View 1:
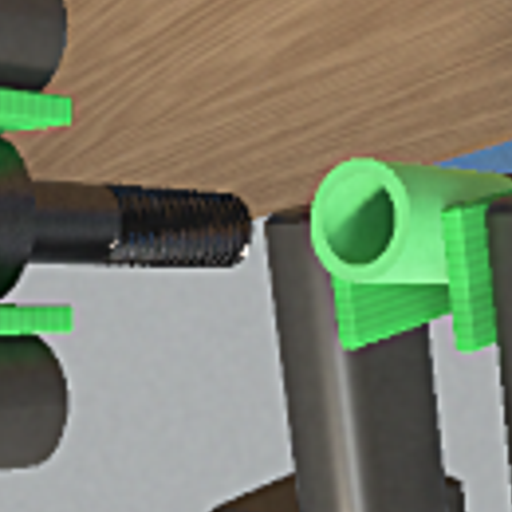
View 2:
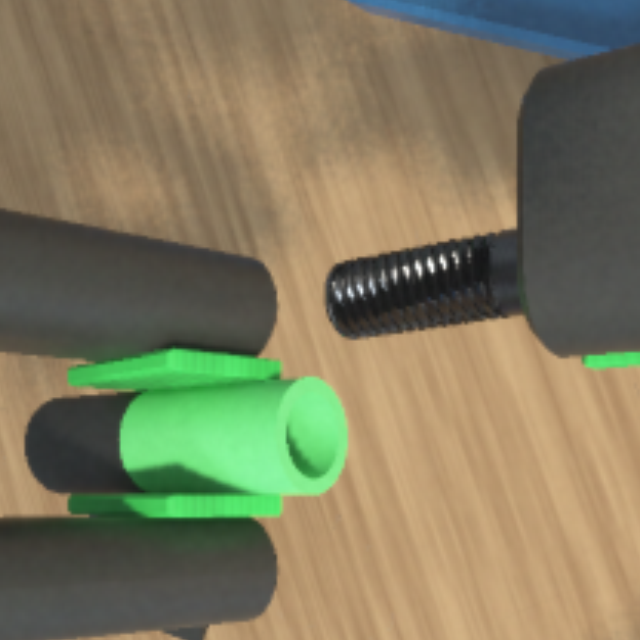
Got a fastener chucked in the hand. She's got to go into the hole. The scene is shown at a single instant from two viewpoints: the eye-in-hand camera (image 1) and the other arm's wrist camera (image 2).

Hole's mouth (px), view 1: [358, 220]
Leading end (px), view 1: [227, 230]
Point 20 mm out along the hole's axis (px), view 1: [218, 213]
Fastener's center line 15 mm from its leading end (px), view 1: [117, 225]
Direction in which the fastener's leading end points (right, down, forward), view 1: [0.75, -0.01, 0.67]
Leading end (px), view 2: [345, 301]
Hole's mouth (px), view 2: [313, 435]
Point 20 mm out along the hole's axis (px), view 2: [487, 428]
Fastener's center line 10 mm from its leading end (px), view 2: [432, 286]
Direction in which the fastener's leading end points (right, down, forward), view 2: [-0.81, 0.03, 0.59]
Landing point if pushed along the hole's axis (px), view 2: [309, 306]
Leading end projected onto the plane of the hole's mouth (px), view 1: [257, 231]
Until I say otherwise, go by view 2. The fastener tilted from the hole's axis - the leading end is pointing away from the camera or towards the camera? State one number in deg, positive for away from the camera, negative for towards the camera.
-1
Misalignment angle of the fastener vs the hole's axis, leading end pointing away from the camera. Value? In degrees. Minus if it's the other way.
-1
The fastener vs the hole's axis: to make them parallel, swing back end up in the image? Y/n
No
